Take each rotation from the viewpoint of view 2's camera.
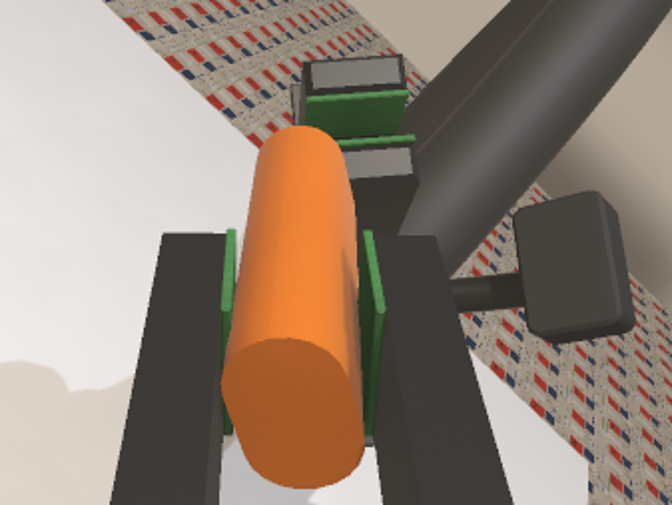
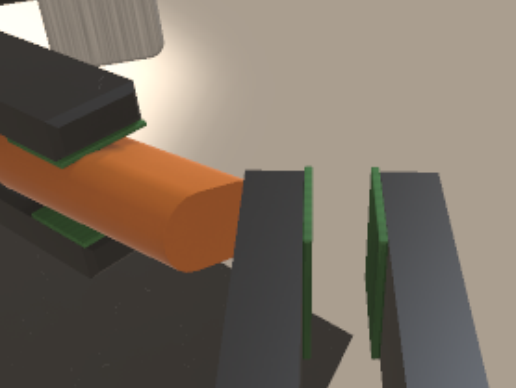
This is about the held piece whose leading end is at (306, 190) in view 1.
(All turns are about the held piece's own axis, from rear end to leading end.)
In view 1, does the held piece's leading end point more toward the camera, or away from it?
Away

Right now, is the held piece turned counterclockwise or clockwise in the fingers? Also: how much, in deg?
Clockwise, 15 deg
